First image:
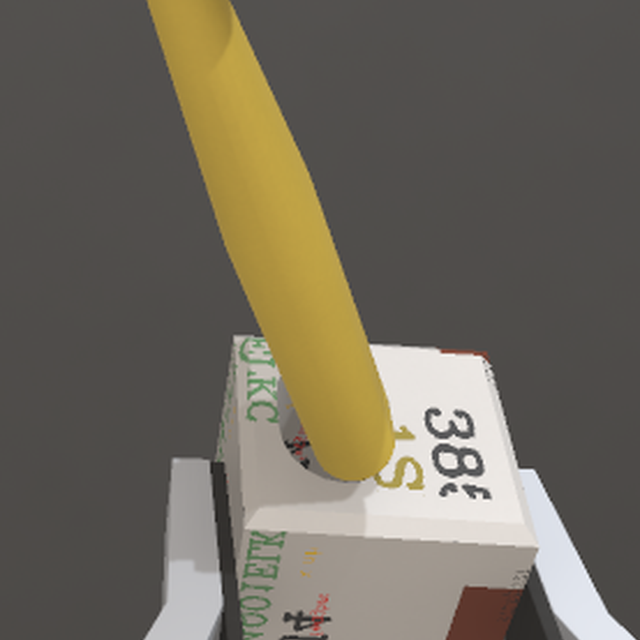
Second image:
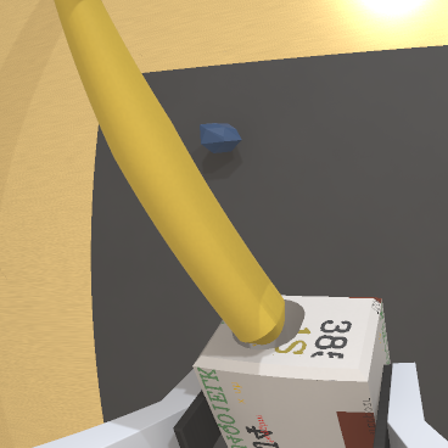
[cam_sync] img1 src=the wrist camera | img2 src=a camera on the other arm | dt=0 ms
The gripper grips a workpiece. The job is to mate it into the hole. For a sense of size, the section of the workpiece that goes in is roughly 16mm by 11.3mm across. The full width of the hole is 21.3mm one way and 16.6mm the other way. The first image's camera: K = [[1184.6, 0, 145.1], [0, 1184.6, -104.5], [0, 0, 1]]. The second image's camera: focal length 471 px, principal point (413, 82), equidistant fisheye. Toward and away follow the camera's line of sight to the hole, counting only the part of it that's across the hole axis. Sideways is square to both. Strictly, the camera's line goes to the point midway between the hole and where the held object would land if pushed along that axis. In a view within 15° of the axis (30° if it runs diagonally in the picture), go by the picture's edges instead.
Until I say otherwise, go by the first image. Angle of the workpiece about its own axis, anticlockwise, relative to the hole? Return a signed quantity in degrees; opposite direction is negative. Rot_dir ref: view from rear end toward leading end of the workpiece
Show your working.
Across its leading end, its midline runs from (333, 444) to (380, 435)
Matched to the hole, that would run from (333, 443) to (381, 435)
So it's rolled about 1° anticlockwise
So: +1

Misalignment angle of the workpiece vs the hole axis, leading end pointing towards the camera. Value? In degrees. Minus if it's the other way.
-12

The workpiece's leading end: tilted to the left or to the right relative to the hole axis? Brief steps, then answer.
Leading end at (357, 439)
50 mm back along its center line: (269, 213)
If it were straight, that would be at (421, 175)
The difference has a component of 137.2 px to the left
At about 8.65 px/mm, that's 137.2 / 8.65 = 15.9 mm
Its rear end leans asin(15.9 / 50) = 19° that way, so its leading end points to the right
So: Right

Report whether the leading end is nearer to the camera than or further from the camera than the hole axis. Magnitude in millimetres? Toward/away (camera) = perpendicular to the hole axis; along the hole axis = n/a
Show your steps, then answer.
The first image: leading end at (357, 439), hole at (334, 414)
The second image: leading end at (270, 330), hole at (269, 322)
Let g be the gap along the axis, d the offset away from the first image's camera, and s the offset to the right in the first image
s ≈ 3.8 mm
In the first image it looks -2.3 mm out along the axis: 0.61 g + 0.79 d - 0.01 s = -2.3
In the second image it looks 0.0 mm across the axis (right is positive): 0.69 d + 0.72 s = 0.0
Solving: g = 1.4 mm, d = -4.0 mm
So: Nearer, 4.0 mm

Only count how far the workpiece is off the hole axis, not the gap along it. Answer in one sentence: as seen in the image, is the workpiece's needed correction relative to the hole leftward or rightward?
Its needed correction is leftward.

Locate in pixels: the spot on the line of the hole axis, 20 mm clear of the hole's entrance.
(355, 319)

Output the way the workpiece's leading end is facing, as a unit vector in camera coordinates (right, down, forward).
[0.30, 0.78, 0.54]

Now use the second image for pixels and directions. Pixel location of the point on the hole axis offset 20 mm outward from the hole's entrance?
(252, 251)

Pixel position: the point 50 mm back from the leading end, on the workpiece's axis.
(145, 143)

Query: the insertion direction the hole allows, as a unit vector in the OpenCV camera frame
[0.07, 0.99, 0.14]

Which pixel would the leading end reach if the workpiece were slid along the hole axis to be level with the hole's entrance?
(272, 335)

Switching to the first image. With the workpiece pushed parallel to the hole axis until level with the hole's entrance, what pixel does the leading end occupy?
(355, 446)

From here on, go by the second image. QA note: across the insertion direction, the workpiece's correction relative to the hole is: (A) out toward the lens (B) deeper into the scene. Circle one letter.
B

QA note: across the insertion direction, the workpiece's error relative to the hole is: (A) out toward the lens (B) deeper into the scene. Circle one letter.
A
